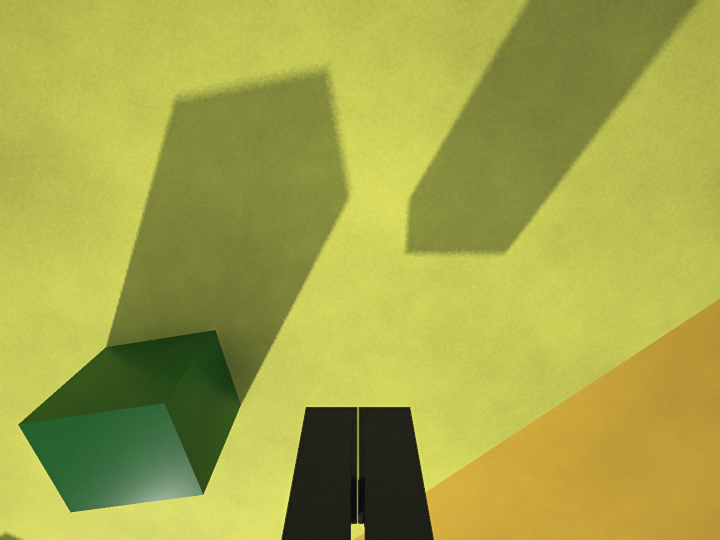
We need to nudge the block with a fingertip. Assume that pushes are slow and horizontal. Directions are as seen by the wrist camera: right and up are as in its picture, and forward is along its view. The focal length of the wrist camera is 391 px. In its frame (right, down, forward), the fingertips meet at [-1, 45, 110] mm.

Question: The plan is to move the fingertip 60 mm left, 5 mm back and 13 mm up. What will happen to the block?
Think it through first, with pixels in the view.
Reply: The push goes from [358, 427] to [135, 386].
In the view, it goes mostly left.
The center of mass is at [149, 413]. Projected to the push's height, it's at [136, 430].
The push's line passes above the center of mass.
Pushing left, above the center of mass, turns it counterclockwise.
Answer: It slides, and turns counterclockwise by about 30° (seen from above).
